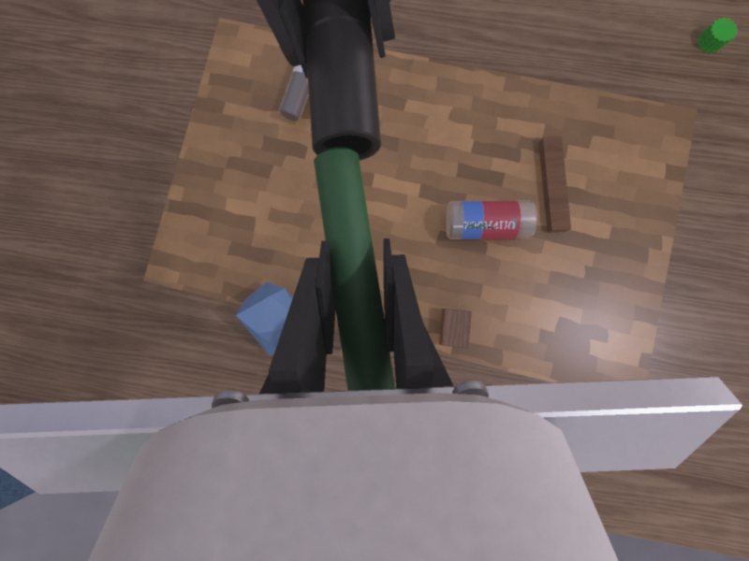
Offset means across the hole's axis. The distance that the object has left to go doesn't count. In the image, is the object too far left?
Yes
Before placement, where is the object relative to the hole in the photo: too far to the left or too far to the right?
It's too far to the left.
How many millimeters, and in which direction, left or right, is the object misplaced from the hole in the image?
3.2 mm, left
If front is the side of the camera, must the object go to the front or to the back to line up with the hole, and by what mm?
To the front, 2.8 mm.
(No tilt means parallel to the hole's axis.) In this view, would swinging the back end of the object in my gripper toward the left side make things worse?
No
